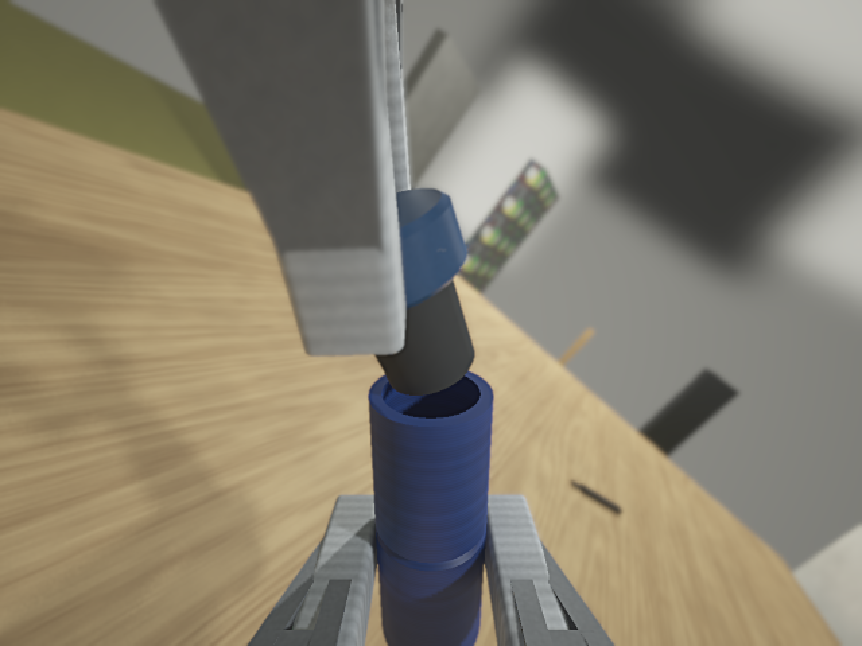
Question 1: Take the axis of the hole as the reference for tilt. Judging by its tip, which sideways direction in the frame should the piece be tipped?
Left

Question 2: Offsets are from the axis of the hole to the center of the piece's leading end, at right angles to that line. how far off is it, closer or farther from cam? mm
farther, 2.1 mm

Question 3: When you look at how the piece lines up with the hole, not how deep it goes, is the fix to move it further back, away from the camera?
No

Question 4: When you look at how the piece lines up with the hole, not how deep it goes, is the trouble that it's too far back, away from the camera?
Yes

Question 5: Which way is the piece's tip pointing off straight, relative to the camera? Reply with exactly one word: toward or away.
away

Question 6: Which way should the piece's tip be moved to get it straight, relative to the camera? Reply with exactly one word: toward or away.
toward

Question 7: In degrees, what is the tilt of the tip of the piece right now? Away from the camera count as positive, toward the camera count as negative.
+12.1°
